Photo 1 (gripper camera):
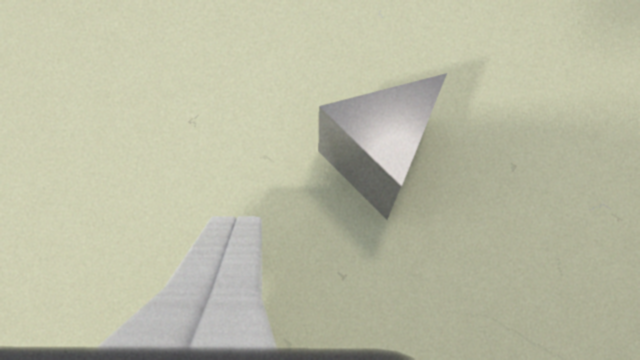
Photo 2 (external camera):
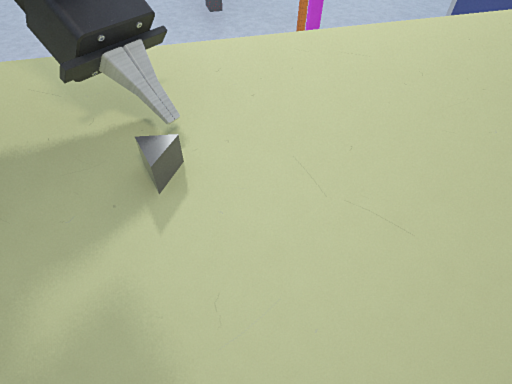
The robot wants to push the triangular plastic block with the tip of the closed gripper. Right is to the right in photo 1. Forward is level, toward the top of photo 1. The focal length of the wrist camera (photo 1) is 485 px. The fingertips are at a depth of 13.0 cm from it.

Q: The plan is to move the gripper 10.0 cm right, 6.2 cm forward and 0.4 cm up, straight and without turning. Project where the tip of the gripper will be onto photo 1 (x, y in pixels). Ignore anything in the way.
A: (568, 33)

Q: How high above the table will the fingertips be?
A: 1.9 cm

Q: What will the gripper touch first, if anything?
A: The triangular plastic block
